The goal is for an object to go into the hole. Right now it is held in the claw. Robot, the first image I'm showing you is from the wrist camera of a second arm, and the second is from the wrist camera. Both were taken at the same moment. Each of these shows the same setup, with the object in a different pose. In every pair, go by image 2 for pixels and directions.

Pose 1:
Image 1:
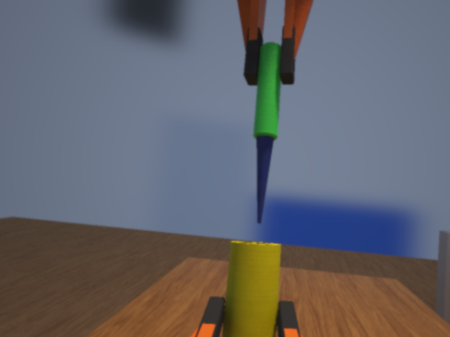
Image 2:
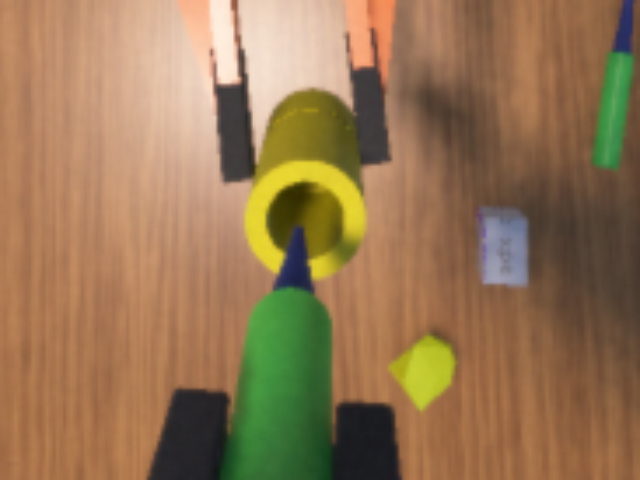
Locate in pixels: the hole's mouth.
(305, 220)

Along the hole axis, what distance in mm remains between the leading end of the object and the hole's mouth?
9.8 mm

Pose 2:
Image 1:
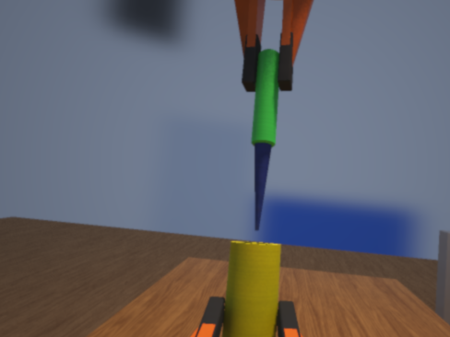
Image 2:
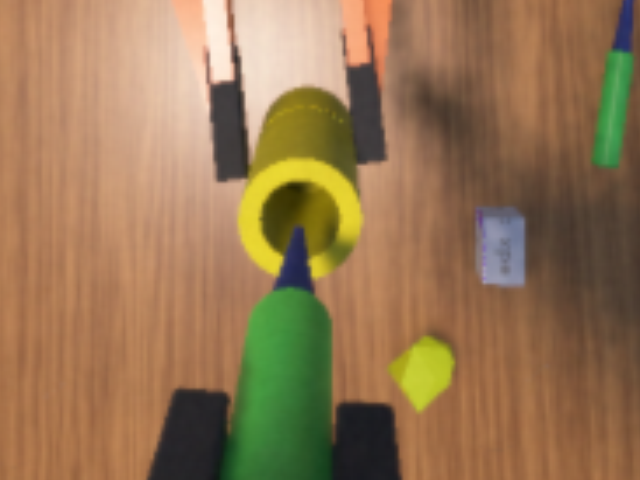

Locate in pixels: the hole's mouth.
(300, 219)

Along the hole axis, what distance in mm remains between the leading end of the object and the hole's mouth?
6.1 mm

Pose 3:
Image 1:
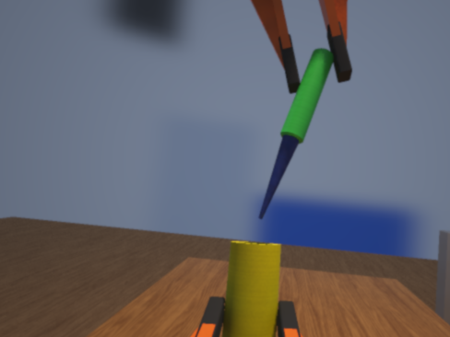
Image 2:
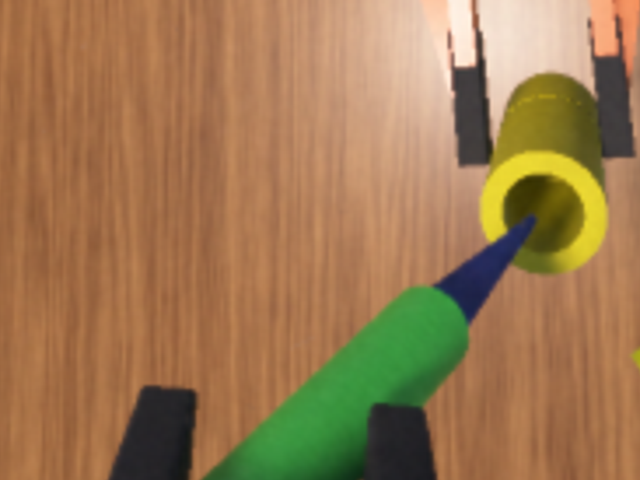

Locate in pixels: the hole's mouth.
(543, 213)

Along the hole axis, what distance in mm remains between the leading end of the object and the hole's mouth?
12.1 mm
